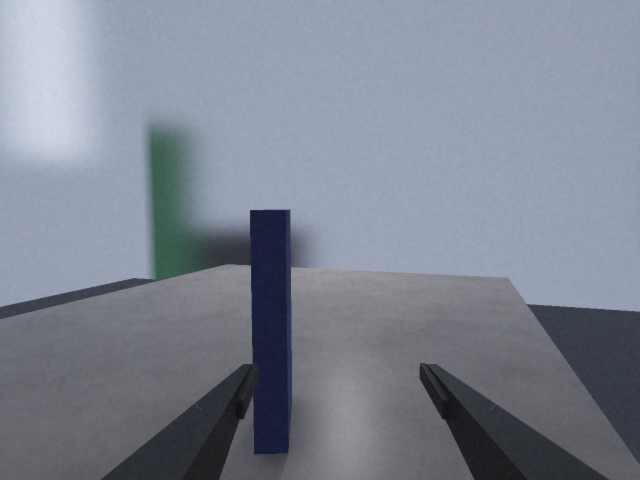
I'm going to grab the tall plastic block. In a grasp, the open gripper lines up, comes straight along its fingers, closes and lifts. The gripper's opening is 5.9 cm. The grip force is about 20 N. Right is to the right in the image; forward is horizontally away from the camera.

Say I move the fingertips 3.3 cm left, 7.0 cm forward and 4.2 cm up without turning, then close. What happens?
It's held firmly, and lifts cleanly.

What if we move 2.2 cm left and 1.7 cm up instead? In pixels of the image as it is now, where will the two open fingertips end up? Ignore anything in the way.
[197, 326] and [359, 326]
